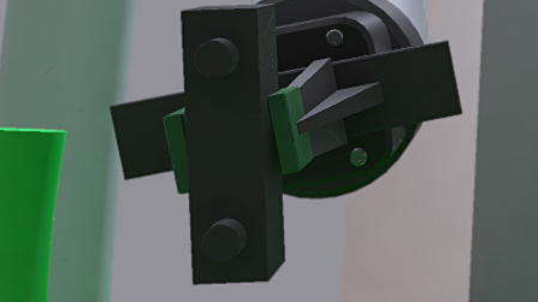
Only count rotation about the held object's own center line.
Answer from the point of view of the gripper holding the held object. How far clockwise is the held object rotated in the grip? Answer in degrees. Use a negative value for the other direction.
-9

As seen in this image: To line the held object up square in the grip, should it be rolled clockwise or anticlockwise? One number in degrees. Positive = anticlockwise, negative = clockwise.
9

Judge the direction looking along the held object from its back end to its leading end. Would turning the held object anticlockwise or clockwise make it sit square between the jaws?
Clockwise
